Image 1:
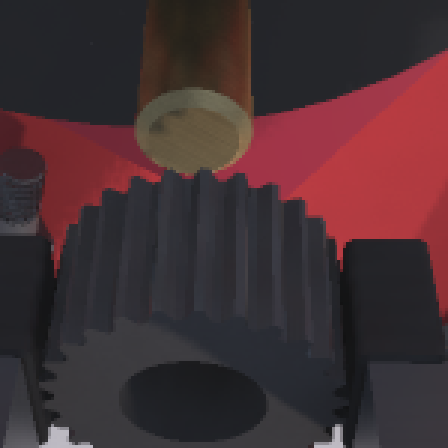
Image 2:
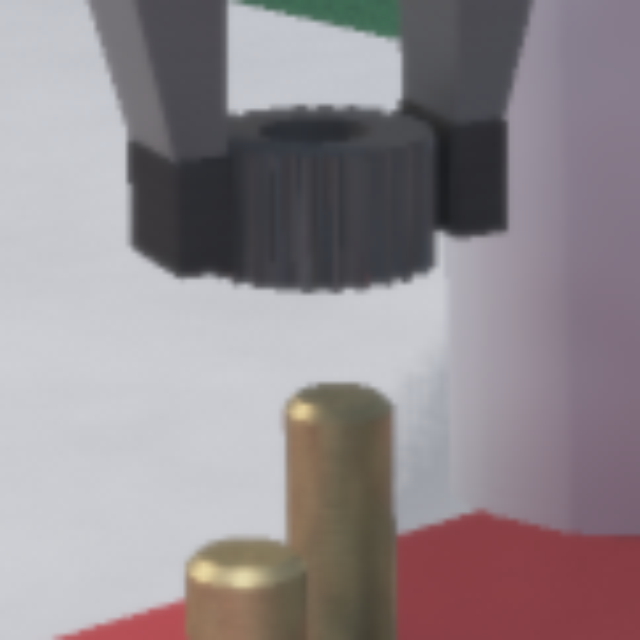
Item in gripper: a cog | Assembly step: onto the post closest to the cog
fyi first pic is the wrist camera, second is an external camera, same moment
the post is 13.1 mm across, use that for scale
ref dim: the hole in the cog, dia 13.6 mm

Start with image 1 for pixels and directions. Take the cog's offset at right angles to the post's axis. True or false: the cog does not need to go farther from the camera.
True

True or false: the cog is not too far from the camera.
False

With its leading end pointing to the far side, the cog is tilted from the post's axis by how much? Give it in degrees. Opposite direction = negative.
-0.8
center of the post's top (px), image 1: [193, 141]
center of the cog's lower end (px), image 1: [199, 265]
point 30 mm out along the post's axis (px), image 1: [184, 366]
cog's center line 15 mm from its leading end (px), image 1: [193, 391]
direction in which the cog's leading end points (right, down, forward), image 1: [0.05, -0.72, 0.70]
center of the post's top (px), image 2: [338, 395]
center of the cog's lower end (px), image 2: [318, 262]
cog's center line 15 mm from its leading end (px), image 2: [316, 140]
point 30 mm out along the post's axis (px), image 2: [332, 152]
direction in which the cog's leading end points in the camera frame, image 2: [0.02, 1.00, 0.08]
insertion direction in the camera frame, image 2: [0.03, 0.99, 0.10]
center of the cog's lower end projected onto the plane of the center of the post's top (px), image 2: [321, 391]
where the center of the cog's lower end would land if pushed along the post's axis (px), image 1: [202, 157]
